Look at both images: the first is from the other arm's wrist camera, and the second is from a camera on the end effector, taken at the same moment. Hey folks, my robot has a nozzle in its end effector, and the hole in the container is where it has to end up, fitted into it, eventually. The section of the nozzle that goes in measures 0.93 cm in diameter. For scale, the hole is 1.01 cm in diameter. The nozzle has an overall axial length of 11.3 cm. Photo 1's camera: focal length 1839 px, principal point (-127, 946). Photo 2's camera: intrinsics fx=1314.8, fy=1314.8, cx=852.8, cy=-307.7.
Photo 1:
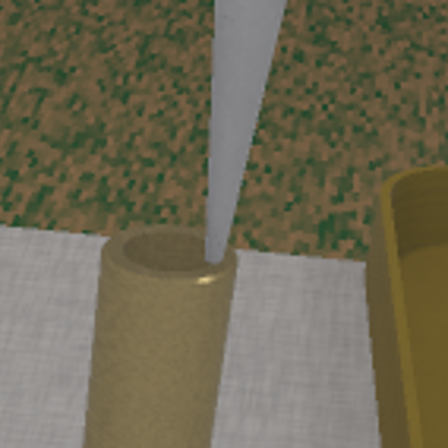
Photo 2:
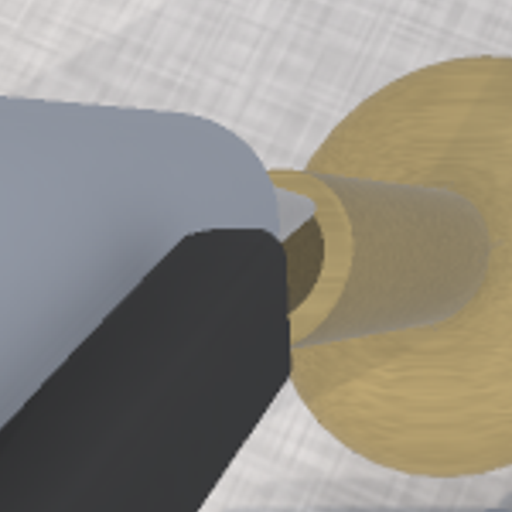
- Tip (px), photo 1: (213, 257)
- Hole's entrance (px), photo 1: (169, 251)
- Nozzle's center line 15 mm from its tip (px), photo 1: (232, 126)
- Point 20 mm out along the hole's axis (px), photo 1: (193, 54)
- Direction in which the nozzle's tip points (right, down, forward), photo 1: [0.03, 0.55, 0.83]
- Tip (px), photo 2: (304, 208)
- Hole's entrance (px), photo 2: (264, 259)
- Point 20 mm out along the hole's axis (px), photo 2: (147, 262)
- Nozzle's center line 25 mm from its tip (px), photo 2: (234, 224)
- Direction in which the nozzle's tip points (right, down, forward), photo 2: [-0.20, 0.32, 0.93]
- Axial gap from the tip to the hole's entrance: 0 mm
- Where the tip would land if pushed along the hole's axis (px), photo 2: (305, 208)
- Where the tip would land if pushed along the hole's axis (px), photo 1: (213, 261)
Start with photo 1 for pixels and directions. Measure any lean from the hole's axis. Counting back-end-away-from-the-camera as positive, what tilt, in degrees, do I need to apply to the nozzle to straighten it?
12 degrees
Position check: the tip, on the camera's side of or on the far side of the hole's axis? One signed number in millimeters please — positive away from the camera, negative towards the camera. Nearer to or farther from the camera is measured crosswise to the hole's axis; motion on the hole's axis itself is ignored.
-2
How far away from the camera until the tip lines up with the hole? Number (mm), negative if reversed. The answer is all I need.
+2
